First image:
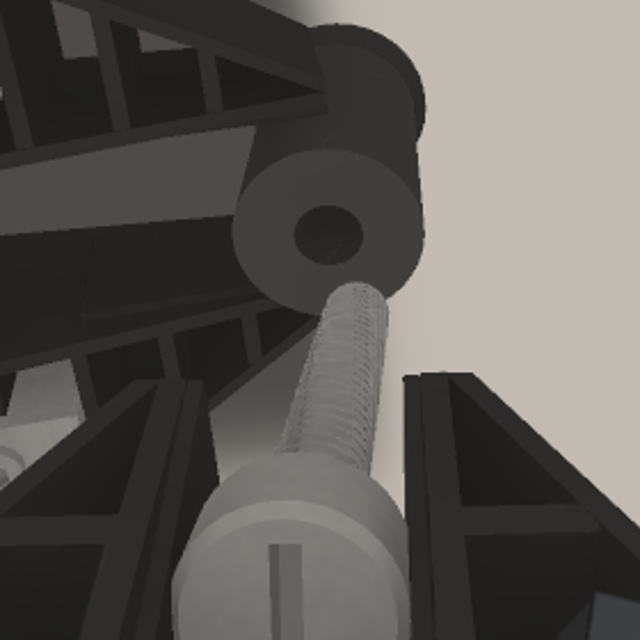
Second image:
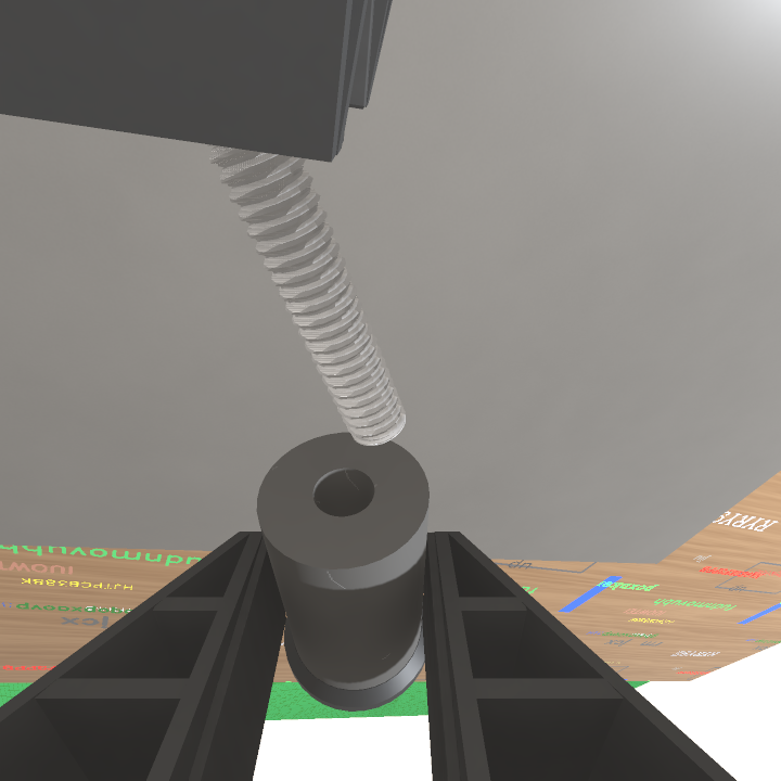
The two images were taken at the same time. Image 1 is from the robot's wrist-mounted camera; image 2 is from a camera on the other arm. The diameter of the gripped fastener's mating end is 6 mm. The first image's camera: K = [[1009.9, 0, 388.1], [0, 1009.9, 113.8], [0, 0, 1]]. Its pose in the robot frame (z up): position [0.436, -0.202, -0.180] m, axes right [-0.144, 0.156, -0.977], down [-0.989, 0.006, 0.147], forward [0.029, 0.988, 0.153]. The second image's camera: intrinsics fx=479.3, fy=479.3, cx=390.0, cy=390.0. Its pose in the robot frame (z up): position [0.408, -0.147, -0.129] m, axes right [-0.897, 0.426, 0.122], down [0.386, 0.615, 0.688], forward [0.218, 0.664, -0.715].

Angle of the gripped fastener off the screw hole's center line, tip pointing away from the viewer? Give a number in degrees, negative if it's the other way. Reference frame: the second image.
0

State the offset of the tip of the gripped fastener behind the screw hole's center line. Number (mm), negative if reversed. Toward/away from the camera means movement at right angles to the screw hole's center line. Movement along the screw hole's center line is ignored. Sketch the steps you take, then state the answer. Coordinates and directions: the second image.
The second image: tip at [379, 425], screw hole at [343, 491]
The first image: tip at [356, 312], screw hole at [328, 235]
Let g be the gap along the axis, d the offset away from the second image's camera, and s the offset to the right in the second image
s ≈ 4.1 mm
In the second image it looks 6.0 mm out along the axis: 0.64 g + 0.77 d - 0.05 s = 6.0
In the first image it looks 3.0 mm across the axis (right is positive): 0.96 d + 0.26 s = 3.0
Solving: g = 7.3 mm, d = 2.0 mm
Final answer: 2.0

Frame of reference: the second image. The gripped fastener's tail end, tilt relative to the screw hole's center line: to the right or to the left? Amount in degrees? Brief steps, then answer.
Tip at [379, 425]
20 mm back along its center line: [296, 243]
If it were straight, that would be at [372, 228]
The difference has a component of 77.2 px to the left
At about 13.44 px/mm, that's 77.2 / 13.44 = 5.7 mm
Its tail end leans asin(5.7 / 20) = 17° that way, so its tip points to the right
Final answer: left, 17 deg
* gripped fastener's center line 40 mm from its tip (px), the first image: [298, 572]
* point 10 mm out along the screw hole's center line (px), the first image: [323, 296]
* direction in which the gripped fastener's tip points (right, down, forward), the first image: [0.04, -0.13, 0.99]
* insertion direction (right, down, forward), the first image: [-0.01, -0.40, 0.91]
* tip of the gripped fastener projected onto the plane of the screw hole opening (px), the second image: [380, 473]
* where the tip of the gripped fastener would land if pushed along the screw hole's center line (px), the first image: [358, 268]

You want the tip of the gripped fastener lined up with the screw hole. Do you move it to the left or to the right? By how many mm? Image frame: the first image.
left, 2.9 mm

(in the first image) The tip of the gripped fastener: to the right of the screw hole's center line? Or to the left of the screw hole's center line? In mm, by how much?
right, 2.9 mm

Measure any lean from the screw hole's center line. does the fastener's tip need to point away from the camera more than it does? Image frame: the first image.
no

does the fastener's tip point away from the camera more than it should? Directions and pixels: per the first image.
yes
